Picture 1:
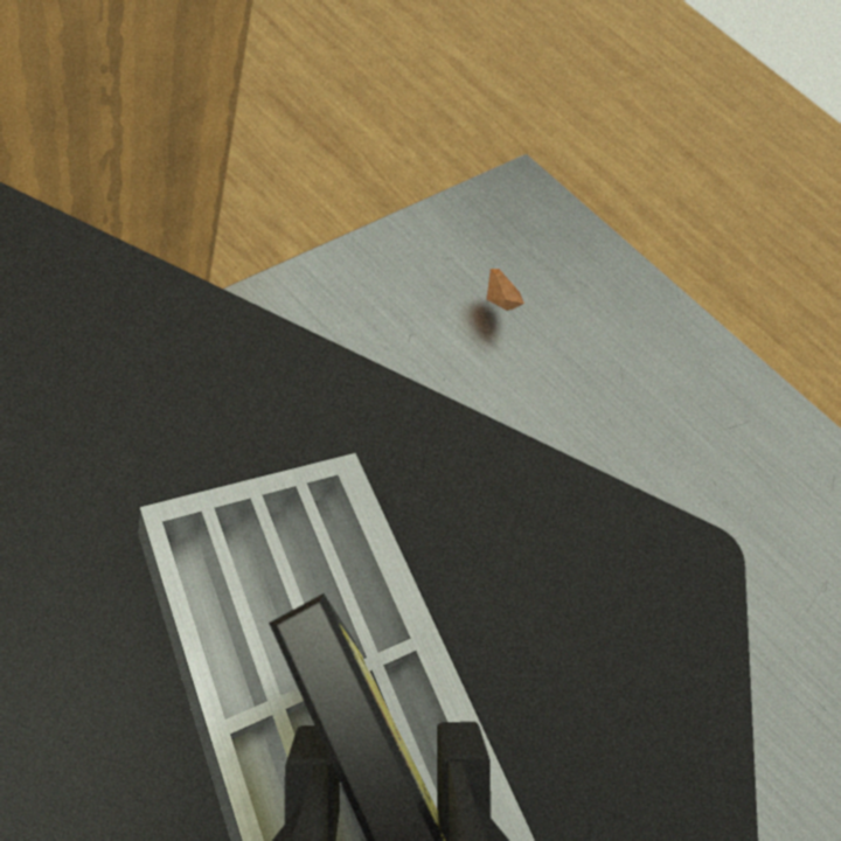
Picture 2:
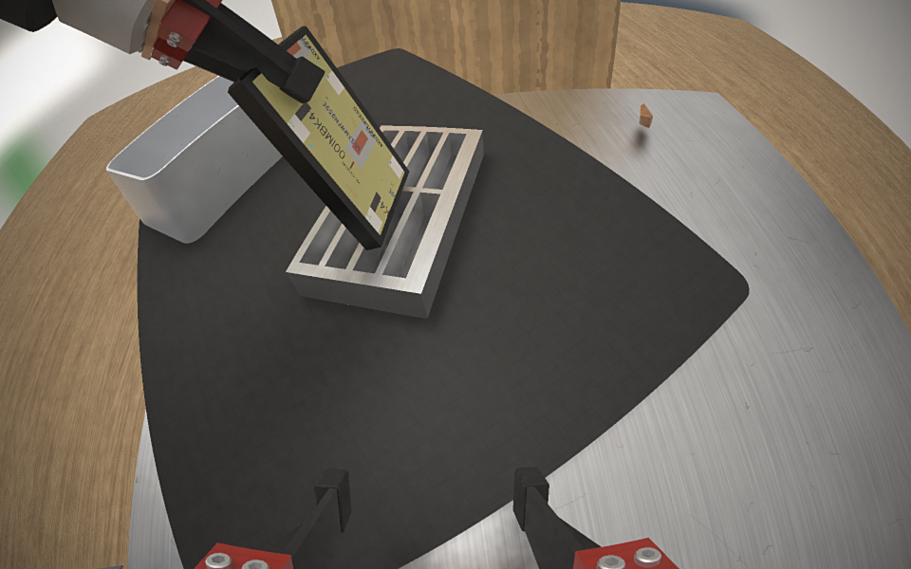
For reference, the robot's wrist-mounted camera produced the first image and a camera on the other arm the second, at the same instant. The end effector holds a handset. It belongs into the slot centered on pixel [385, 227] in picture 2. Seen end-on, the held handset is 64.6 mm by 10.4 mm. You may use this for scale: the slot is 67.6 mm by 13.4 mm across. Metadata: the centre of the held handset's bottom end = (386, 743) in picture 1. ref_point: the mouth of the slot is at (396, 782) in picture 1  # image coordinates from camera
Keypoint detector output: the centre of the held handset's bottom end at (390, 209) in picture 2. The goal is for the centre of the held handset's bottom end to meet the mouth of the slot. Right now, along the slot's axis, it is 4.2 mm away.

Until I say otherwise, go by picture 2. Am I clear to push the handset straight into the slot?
No. Swing the handset's back end 20° right and 9° towards the camera, pivoting on its tip. Twist it 4° clockwise, as seen from its back end. Shift the handset 6 mm left and 10 mm towards the camera. Then guide it straight in.
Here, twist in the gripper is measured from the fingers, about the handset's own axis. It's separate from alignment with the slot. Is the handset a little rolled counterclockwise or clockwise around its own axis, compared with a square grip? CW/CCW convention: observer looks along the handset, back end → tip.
Counterclockwise
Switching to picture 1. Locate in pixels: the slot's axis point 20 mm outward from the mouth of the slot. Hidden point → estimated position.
(419, 775)
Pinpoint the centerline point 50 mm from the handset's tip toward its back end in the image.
(385, 758)
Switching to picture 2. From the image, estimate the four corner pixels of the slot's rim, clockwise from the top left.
(394, 190), (413, 191), (374, 273), (352, 270)
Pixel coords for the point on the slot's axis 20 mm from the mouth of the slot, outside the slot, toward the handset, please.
(377, 201)
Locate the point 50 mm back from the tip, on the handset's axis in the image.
(341, 146)
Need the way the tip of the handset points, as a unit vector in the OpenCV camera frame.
[0.45, 0.56, 0.70]
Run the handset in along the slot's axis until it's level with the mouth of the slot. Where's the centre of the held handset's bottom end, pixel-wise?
(391, 214)
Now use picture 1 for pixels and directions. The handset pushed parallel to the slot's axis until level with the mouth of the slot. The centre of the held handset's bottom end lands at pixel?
(382, 745)
